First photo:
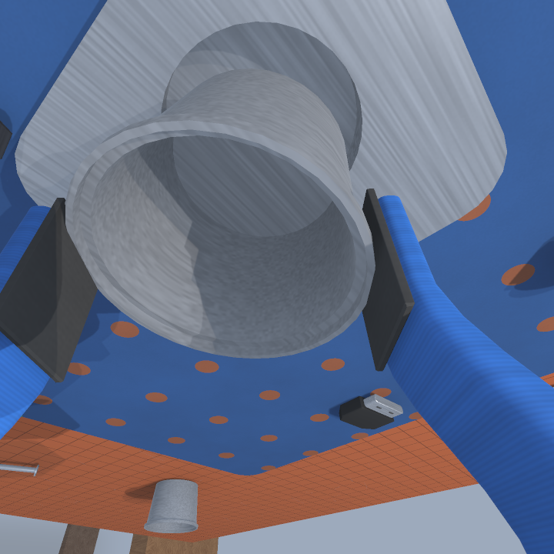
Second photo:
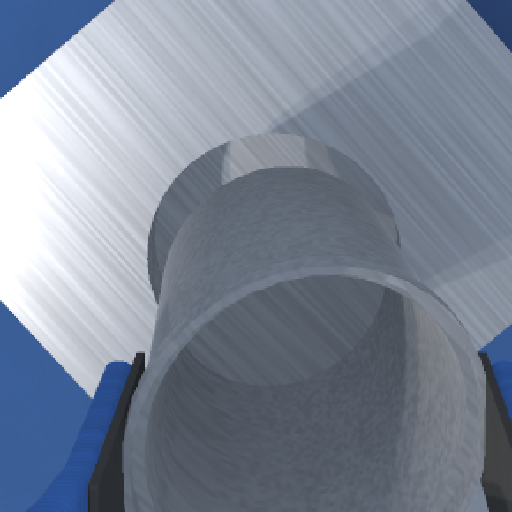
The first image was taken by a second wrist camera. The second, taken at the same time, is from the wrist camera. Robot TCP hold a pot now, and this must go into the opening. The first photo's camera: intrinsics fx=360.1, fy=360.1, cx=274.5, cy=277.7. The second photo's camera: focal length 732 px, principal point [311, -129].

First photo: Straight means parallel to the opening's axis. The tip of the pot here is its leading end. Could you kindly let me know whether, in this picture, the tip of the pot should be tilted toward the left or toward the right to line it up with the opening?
The tip should be tilted toward the left.
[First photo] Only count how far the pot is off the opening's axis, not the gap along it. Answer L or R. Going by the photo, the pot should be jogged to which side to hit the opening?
R
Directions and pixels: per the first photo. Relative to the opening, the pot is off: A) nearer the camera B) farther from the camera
B
